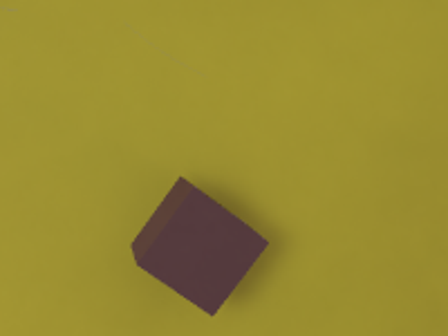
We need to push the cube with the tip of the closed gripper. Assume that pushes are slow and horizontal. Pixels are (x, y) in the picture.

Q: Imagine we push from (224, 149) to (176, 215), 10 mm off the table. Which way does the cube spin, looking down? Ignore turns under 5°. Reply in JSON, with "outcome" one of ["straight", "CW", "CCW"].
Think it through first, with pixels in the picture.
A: In the picture, it goes mostly down.
The center of mass is at (196, 243). Projected to the push's height, it's at (193, 239).
The push's line passes left of the center of mass.
Pushing down, left of the center of mass, turns it counterclockwise.
Answer: {"outcome": "CCW"}
